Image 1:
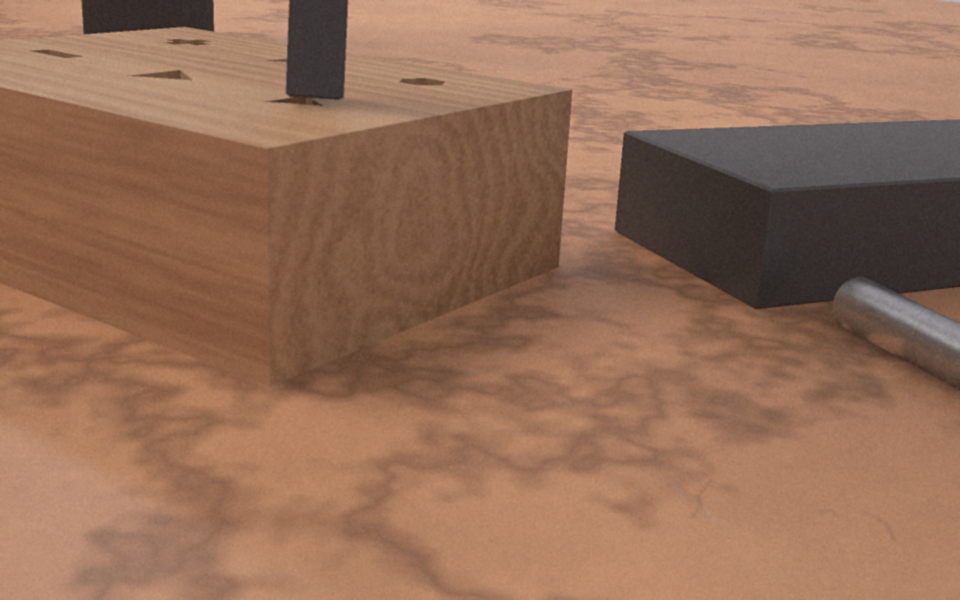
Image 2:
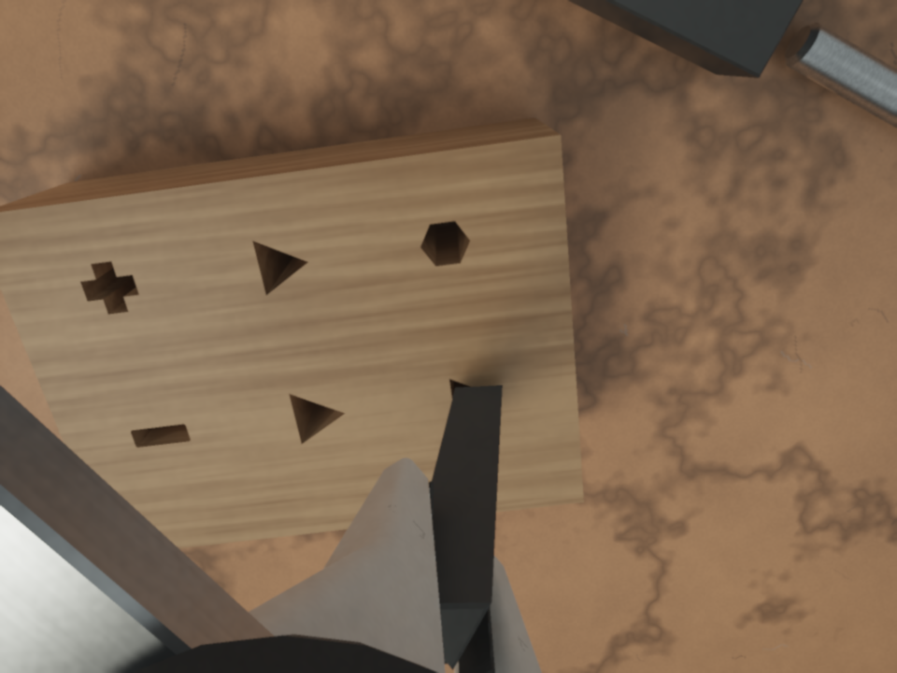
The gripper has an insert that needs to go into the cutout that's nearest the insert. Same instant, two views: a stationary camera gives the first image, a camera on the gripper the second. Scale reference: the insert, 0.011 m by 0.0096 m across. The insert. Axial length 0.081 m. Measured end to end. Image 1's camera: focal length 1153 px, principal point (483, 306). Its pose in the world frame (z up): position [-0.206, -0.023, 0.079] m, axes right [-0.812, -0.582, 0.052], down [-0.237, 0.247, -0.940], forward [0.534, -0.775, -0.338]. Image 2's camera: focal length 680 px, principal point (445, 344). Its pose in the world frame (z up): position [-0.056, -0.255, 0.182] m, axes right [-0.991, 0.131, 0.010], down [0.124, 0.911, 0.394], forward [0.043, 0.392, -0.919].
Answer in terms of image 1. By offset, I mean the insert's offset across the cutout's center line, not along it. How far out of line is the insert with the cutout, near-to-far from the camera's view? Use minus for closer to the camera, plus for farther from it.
-2 mm

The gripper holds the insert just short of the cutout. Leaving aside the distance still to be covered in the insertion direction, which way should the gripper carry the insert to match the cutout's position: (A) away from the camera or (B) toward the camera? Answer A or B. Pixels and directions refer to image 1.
A

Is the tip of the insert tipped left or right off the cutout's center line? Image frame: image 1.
Left

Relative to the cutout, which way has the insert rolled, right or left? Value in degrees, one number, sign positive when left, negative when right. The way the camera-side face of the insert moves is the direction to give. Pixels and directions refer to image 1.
-28

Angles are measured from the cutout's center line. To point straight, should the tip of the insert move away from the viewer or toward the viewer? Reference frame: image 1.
away

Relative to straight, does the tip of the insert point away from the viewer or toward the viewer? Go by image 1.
toward
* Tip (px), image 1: (310, 98)
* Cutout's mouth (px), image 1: (297, 100)
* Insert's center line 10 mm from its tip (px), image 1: (312, 43)
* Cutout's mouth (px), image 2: (466, 398)
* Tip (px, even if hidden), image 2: (479, 398)
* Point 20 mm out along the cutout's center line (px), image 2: (469, 443)
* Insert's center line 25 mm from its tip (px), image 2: (473, 441)
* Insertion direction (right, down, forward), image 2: [-0.01, -0.39, 0.92]
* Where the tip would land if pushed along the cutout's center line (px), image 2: (479, 396)
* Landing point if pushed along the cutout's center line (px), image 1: (310, 103)
